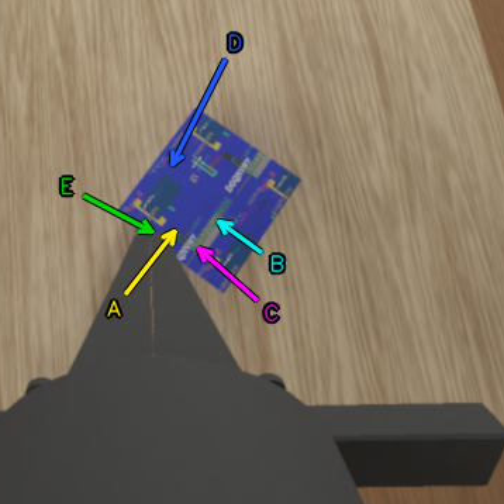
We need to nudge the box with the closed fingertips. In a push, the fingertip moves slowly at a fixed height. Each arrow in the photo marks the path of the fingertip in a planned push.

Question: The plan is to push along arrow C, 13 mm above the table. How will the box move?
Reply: It slides, and turns clockwise by about 15° (seen from above).
